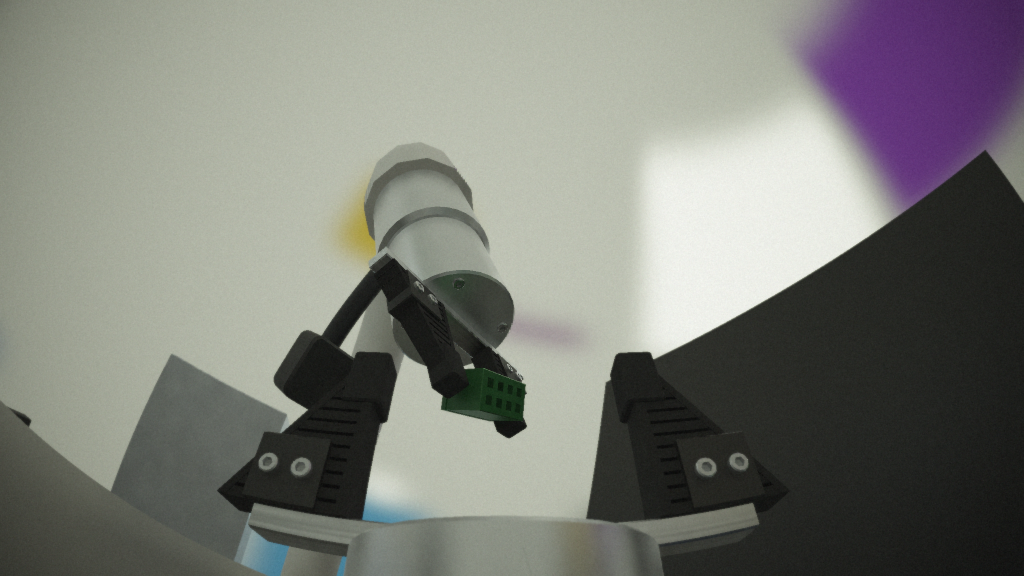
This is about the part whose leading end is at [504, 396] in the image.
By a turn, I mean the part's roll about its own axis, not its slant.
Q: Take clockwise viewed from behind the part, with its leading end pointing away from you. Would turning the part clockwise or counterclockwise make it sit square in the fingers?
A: counterclockwise
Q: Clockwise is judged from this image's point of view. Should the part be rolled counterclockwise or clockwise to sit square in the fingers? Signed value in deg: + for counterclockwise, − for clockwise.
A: -14
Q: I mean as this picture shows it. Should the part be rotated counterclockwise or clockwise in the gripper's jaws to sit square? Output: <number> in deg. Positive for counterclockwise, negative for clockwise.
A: -14
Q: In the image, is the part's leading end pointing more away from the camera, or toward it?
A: toward
